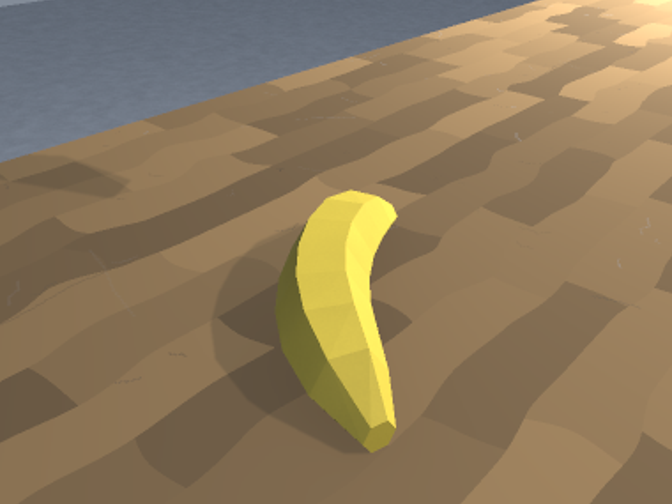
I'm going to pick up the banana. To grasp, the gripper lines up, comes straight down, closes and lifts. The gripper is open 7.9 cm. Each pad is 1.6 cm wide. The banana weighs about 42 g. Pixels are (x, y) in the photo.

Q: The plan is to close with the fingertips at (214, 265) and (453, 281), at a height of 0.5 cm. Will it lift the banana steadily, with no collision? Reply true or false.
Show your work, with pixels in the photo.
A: Way in: clear.
The fingers overlap it by 1.9 cm from their tips.
Width at the pads: 2.7 cm
Once gripped, the pads press on it head-on.
Weight: about 42 g
Center of mass: (337, 280), 1.5 cm horizontally from the middle of where it's gripped
The pads can hold that.
Answer: true
